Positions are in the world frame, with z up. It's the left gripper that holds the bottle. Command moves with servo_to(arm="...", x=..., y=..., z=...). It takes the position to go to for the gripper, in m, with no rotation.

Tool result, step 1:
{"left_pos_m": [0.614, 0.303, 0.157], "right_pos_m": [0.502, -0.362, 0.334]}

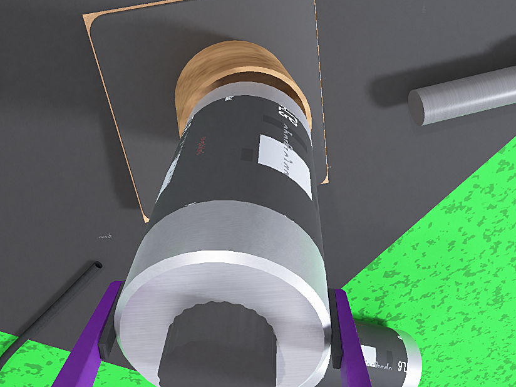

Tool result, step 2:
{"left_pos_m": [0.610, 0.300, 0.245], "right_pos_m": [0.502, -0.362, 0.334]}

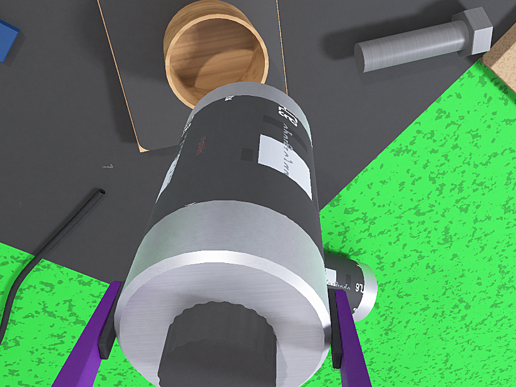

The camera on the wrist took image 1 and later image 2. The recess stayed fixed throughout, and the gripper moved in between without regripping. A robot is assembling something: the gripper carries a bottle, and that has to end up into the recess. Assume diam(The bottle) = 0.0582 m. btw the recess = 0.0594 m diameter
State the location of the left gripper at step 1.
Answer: [0.614, 0.303, 0.157]
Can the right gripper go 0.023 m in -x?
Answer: servo_to(arm="right", x=0.479, y=-0.362, z=0.334)
